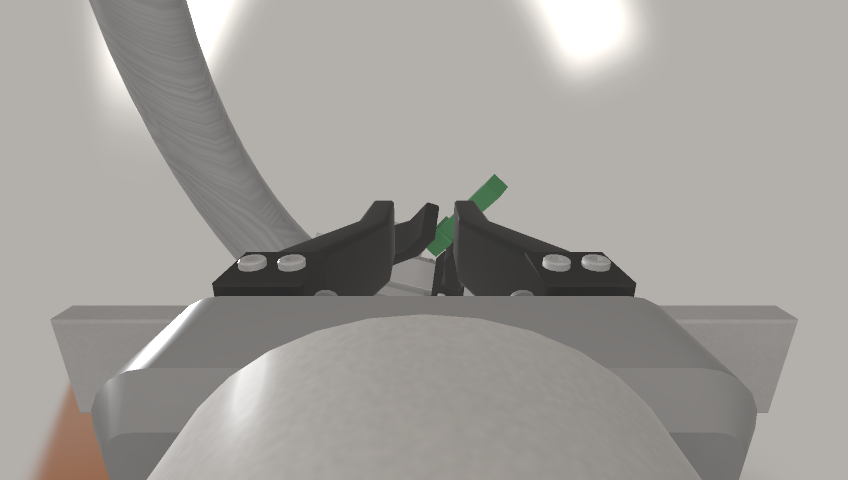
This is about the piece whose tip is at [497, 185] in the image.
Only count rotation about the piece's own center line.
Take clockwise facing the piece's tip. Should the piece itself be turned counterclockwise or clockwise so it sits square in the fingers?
counterclockwise
